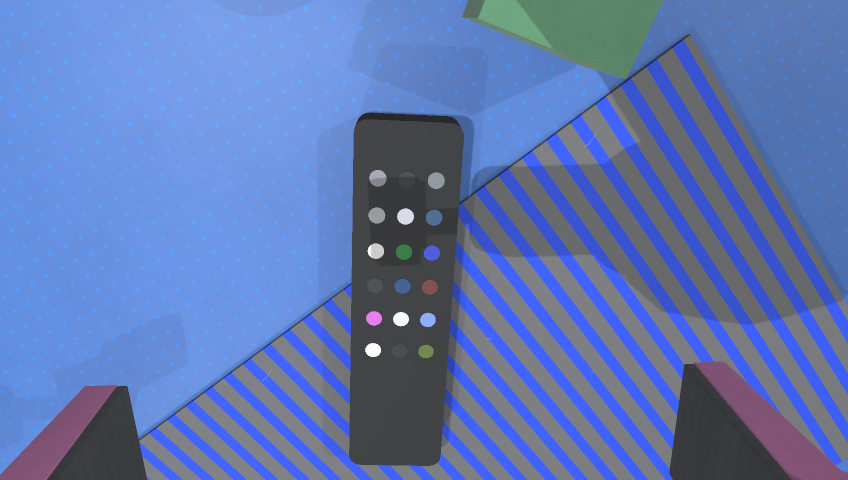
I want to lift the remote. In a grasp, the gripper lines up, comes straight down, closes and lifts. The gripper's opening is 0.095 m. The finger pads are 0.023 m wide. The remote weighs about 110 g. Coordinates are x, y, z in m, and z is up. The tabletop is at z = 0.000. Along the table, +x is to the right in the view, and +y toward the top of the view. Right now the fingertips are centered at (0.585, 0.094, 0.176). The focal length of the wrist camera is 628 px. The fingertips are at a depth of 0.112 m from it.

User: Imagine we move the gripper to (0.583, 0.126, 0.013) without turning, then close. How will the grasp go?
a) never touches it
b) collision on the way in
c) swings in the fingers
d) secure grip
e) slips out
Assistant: d

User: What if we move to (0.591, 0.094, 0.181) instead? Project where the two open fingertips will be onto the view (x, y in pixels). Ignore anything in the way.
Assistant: (162, 461) and (720, 437)
